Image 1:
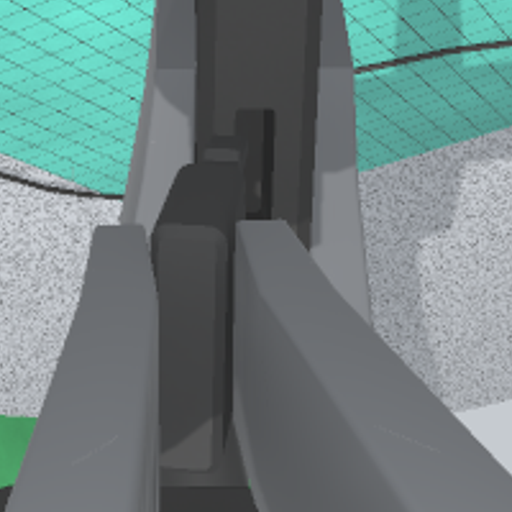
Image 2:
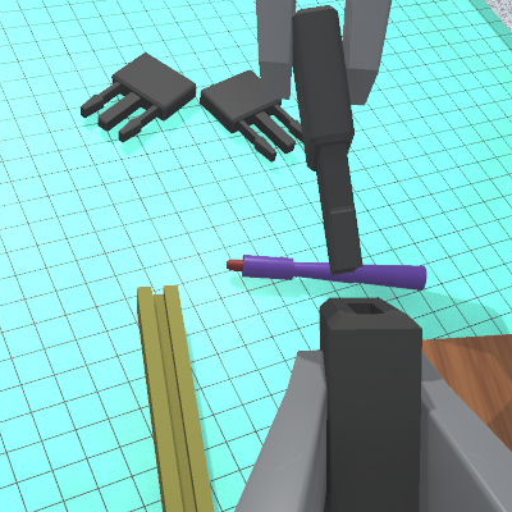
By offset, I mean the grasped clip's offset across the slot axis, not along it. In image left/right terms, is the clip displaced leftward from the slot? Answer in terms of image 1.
Yes
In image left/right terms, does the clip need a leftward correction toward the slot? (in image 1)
No
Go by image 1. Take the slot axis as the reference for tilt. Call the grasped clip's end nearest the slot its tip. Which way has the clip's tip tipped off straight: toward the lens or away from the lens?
Away from the lens, by 6°.
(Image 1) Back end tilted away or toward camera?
toward
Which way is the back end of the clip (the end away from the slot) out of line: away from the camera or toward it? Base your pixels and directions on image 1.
Toward it
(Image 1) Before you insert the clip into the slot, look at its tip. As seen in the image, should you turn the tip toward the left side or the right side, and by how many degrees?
The left side, 7 degrees
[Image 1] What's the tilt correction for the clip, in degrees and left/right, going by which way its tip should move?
7° left
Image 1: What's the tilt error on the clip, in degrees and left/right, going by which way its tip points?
7° right
